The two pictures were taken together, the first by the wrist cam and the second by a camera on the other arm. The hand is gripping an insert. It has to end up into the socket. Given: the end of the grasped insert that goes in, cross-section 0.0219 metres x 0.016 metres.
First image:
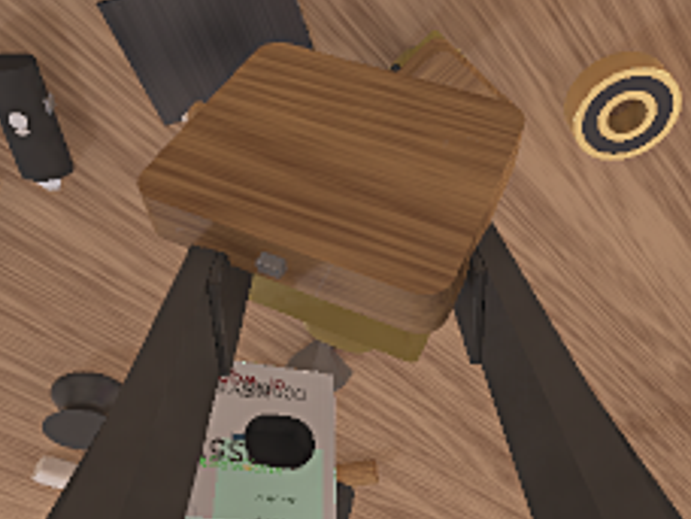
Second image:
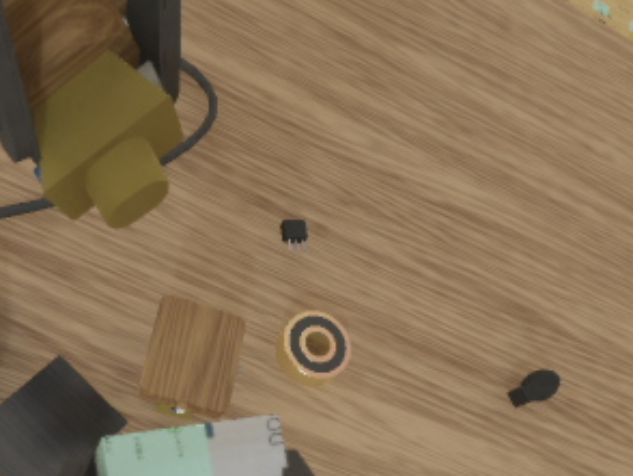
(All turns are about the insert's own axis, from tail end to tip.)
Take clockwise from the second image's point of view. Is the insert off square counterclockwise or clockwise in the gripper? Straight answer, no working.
Counterclockwise
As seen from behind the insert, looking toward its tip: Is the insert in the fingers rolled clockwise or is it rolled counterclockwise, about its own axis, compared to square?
Clockwise
